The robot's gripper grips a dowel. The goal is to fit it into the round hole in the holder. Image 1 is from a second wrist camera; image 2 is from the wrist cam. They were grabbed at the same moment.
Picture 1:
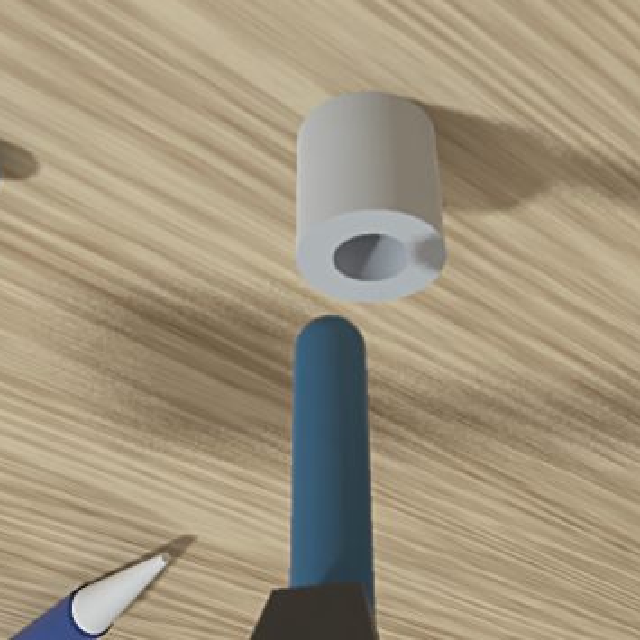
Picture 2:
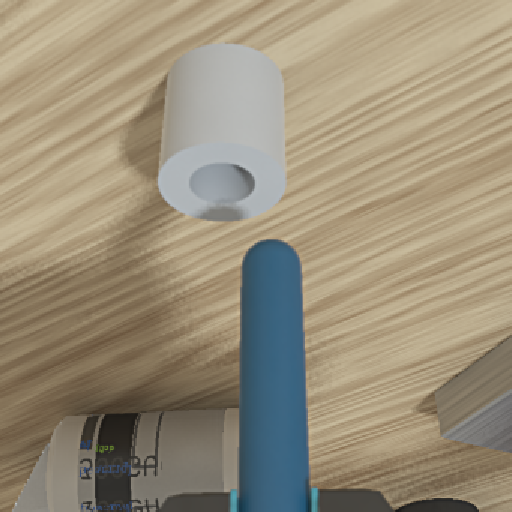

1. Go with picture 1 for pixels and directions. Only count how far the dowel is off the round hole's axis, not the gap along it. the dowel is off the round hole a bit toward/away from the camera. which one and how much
toward, 6.7 mm
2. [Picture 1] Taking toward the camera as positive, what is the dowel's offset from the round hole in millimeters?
6.7 mm
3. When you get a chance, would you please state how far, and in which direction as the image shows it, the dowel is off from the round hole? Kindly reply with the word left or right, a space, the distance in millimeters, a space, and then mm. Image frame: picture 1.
left 5.3 mm
